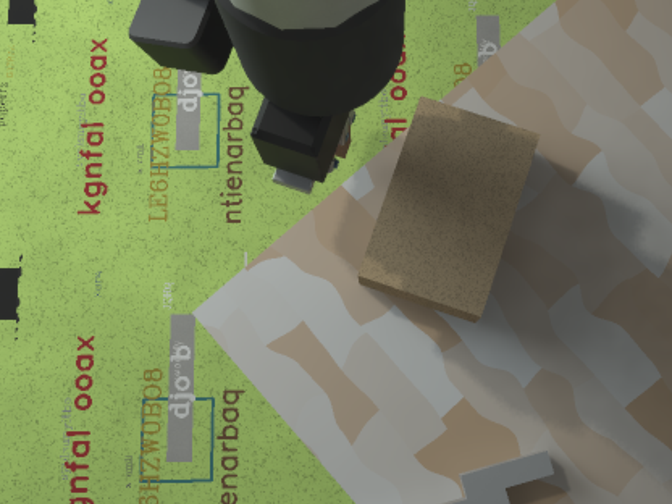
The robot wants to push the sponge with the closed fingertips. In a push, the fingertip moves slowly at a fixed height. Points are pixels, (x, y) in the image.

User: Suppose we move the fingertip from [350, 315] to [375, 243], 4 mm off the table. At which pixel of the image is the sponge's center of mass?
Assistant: [448, 210]

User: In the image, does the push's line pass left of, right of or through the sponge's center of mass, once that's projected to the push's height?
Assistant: Left of it

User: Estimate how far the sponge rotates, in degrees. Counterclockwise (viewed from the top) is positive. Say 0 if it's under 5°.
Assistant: -15
